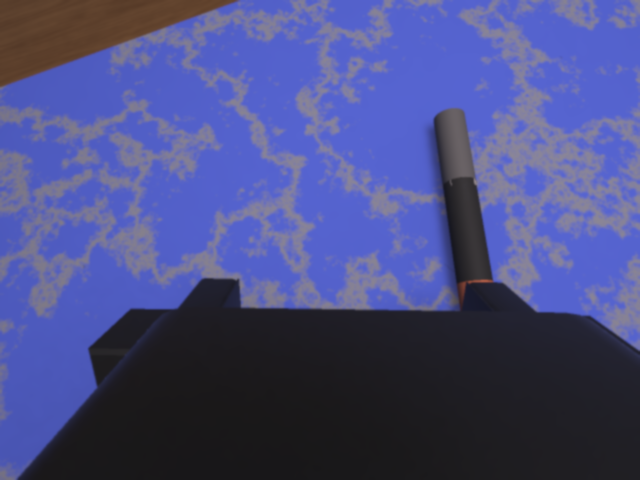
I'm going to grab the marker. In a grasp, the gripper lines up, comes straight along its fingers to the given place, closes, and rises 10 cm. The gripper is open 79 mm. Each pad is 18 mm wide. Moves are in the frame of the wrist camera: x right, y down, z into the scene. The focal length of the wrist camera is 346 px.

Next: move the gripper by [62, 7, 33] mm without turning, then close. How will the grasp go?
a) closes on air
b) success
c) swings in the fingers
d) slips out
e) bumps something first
b
